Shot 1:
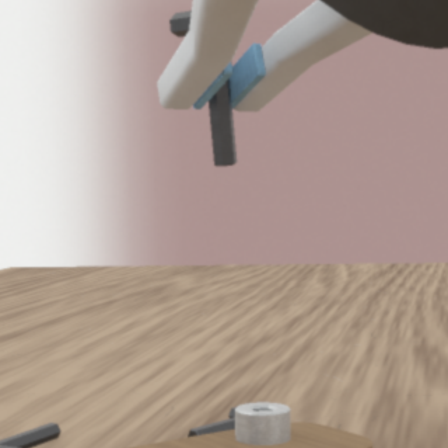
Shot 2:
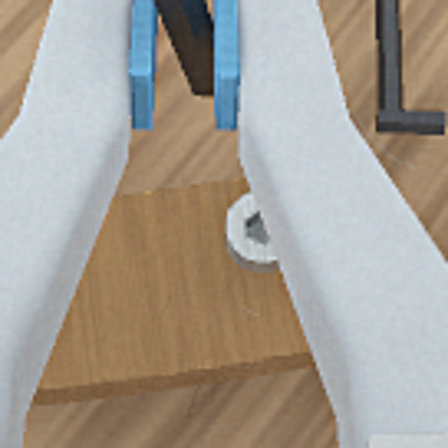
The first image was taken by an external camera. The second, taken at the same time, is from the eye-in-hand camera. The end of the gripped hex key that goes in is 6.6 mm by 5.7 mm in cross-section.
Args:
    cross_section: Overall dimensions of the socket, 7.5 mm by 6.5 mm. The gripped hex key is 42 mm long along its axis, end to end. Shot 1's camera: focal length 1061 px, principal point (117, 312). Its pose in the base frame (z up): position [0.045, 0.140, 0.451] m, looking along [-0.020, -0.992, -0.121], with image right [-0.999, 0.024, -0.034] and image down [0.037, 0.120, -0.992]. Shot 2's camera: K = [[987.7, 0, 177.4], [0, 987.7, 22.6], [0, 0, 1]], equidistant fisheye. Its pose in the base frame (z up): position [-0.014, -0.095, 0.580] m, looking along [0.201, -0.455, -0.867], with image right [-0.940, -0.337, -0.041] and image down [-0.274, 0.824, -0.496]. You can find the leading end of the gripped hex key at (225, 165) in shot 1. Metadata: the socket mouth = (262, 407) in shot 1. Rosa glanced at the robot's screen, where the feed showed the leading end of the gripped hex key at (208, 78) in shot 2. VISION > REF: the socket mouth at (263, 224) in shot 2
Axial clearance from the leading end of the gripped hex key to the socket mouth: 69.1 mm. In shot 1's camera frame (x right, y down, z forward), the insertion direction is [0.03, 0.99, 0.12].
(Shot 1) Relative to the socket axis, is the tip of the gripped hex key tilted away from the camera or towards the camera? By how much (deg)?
away, 8 degrees

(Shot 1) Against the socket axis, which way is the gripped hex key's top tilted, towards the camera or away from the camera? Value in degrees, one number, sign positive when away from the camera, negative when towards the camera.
-8

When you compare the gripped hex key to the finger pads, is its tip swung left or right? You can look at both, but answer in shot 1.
right

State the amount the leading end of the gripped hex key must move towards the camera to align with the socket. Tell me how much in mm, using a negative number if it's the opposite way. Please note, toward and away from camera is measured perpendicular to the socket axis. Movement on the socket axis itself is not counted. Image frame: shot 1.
-5.4

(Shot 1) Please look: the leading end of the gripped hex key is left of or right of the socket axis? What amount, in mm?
left, 8.9 mm

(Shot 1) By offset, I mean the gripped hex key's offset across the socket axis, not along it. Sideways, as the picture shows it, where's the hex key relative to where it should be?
Too far left

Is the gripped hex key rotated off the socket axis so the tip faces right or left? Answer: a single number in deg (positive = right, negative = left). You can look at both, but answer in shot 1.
+4
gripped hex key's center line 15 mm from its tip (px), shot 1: (220, 109)
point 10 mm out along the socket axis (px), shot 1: (261, 373)
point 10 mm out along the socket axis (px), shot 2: (265, 209)
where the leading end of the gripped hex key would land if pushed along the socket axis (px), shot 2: (213, 228)
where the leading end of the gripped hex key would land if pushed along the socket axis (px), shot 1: (231, 412)

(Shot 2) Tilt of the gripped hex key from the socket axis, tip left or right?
right
